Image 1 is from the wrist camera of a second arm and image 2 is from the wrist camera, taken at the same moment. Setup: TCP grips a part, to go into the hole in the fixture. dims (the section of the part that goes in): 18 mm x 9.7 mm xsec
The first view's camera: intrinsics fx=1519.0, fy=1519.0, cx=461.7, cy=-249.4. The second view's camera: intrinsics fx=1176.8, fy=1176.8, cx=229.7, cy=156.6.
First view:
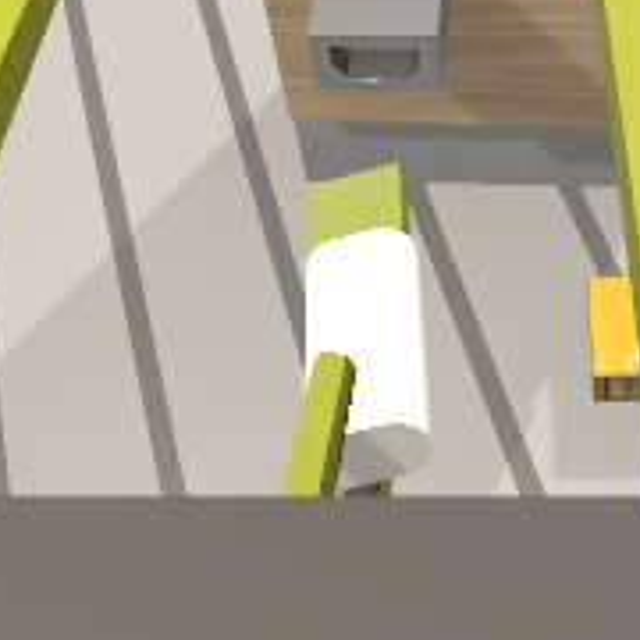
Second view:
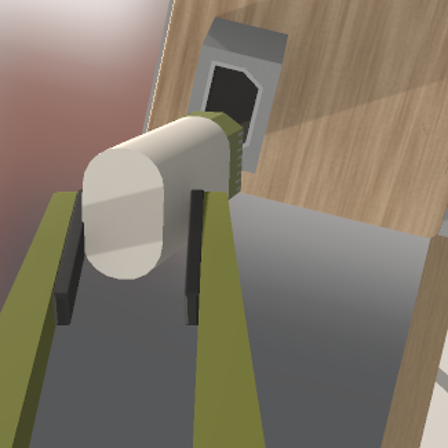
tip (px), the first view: (360, 191)
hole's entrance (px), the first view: (376, 63)
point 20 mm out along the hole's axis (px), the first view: (365, 146)
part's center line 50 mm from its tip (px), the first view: (367, 420)
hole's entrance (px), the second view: (229, 110)
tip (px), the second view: (218, 157)
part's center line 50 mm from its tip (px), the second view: (136, 206)
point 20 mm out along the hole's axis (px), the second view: (219, 140)
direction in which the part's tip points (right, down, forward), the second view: [0.25, -0.15, 0.96]
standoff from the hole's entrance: 29.5 mm
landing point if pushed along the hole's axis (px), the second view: (232, 111)
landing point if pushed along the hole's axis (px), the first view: (376, 65)
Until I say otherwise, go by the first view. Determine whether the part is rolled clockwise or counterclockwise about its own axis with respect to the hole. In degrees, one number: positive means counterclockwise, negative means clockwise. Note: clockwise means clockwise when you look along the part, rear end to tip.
+12
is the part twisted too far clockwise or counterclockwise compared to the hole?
counterclockwise
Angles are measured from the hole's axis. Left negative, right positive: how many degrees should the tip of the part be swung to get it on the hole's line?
7°
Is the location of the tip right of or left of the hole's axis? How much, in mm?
right, 0.1 mm
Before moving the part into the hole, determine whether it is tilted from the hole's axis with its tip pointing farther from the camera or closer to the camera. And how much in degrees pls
farther, 13°
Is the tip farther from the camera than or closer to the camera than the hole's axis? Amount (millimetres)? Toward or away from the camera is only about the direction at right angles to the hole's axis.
farther, 0.8 mm
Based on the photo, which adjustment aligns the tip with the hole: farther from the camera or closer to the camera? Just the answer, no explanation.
closer
